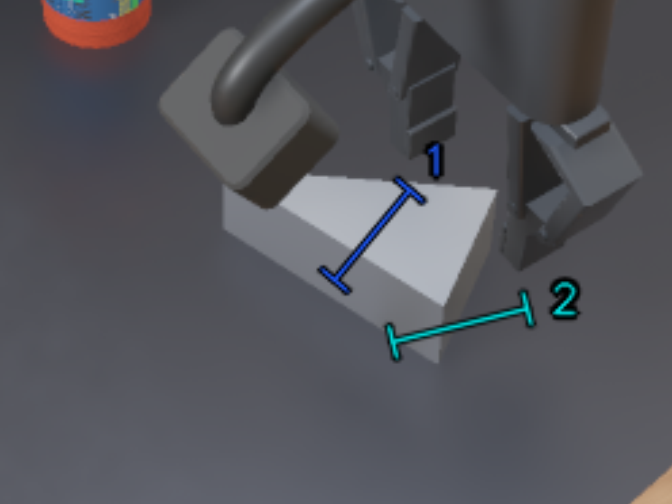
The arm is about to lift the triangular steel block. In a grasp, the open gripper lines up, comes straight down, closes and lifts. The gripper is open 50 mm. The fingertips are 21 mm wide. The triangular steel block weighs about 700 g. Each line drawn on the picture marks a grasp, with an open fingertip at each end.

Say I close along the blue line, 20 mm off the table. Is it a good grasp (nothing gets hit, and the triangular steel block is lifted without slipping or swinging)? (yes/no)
yes
